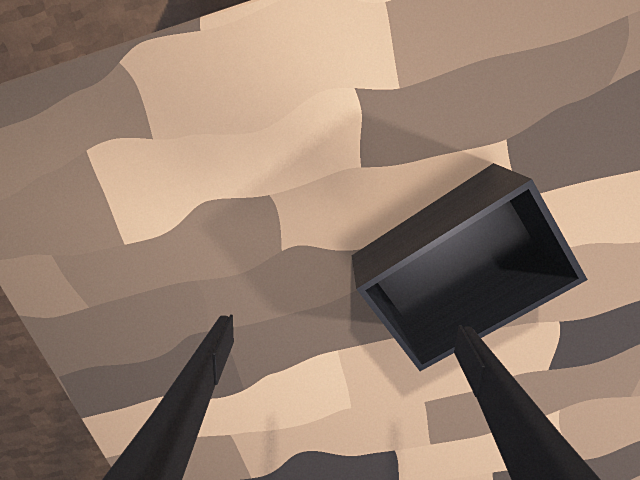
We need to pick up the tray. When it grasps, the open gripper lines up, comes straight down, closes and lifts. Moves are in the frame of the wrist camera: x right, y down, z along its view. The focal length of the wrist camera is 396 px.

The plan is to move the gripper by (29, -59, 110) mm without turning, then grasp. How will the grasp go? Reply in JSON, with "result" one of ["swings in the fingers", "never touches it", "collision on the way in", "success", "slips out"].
{"result": "collision on the way in"}

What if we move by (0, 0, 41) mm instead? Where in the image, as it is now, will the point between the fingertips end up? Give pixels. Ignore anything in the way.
(339, 314)

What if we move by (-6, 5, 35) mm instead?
(327, 326)

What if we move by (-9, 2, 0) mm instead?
(321, 338)

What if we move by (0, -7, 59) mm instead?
(337, 295)

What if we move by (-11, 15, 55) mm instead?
(316, 336)

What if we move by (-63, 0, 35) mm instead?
(210, 316)

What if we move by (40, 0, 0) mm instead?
(445, 333)
